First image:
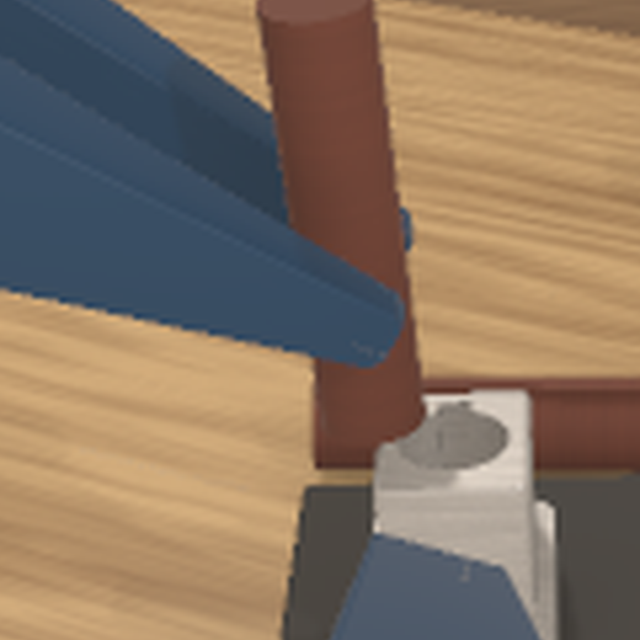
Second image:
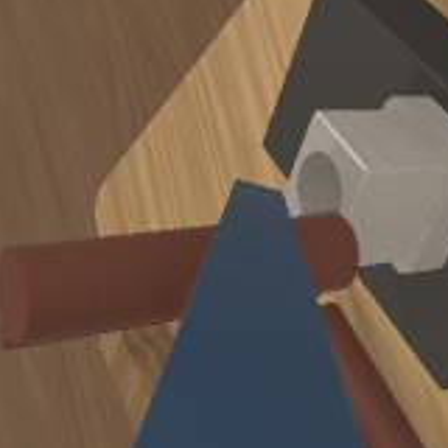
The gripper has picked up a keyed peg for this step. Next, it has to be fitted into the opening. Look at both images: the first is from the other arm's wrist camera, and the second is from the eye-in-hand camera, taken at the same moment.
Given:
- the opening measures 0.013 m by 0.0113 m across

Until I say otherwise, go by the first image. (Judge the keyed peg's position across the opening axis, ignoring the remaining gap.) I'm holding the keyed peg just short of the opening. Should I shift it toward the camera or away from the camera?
I should shift it toward the camera.
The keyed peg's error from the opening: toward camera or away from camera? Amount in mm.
Away from camera, 5.0 mm.
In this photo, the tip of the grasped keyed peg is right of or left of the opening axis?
Left
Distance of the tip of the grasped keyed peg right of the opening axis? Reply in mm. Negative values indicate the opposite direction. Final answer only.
-7.7
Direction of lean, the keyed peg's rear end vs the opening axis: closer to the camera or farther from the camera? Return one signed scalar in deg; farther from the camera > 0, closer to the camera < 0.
-1
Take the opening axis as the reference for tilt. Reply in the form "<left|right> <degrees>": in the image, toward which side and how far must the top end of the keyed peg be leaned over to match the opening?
right 2
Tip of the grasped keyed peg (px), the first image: (373, 416)
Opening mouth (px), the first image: (453, 439)
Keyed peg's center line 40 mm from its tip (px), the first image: (321, 48)
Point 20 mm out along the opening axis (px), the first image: (440, 260)
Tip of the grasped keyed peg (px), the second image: (334, 251)
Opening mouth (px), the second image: (318, 190)
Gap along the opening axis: 0.4 mm
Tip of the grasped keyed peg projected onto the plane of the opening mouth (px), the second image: (337, 251)
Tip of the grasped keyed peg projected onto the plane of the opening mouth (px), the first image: (374, 419)
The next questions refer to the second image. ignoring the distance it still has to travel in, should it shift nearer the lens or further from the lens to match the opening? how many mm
further from the lens, 3.0 mm
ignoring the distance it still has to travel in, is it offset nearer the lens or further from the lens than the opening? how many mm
nearer the lens, 3.0 mm
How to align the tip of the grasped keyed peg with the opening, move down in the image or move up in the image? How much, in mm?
Up, 8.7 mm
